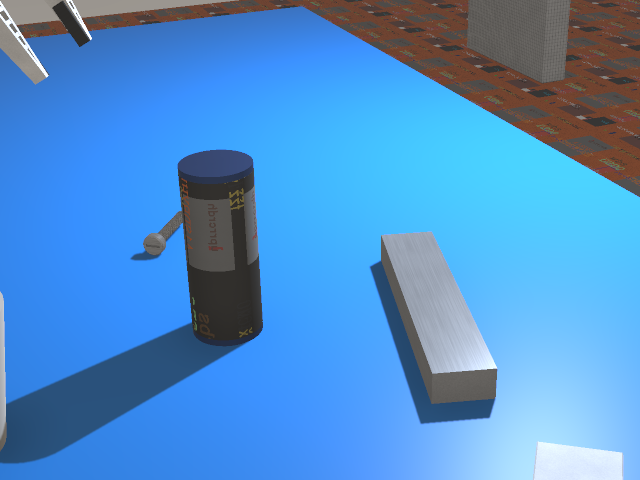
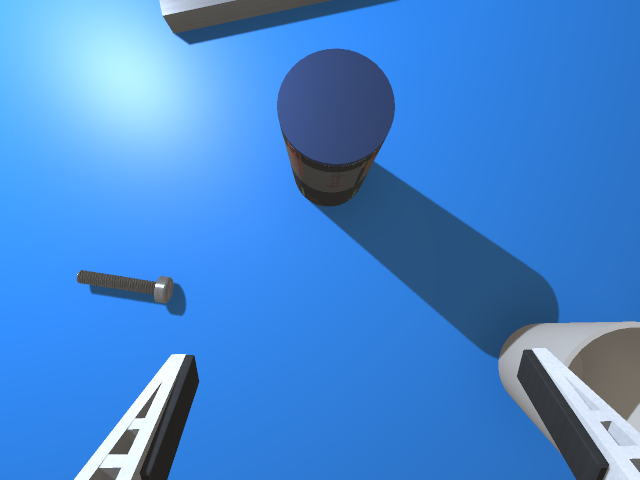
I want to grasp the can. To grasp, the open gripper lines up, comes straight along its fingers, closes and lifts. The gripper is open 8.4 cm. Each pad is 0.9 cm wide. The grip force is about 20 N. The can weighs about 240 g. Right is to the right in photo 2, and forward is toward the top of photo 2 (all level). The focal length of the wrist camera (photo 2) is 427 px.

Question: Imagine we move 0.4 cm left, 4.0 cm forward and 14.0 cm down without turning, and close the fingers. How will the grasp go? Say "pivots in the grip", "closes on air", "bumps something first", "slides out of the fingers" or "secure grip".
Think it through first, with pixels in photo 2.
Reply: Open fingertips: (258, 243) and (399, 241)
Their height above the table: 6.8 cm
Way in: clear.
Between the pads: nothing. They close 3.1 cm to the side of it.
Answer: closes on air

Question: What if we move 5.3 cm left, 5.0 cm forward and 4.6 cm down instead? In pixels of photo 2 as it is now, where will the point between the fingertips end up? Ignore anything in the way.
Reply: (204, 202)

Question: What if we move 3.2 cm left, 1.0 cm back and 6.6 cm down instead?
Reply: (265, 352)

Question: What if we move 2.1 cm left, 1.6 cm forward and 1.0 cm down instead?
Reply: (282, 299)

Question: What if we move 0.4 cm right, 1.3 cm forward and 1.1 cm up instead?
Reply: (380, 321)

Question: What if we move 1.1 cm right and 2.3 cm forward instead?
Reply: (400, 275)

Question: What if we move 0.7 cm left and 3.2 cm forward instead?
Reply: (332, 241)

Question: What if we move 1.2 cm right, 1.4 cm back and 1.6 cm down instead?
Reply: (393, 401)
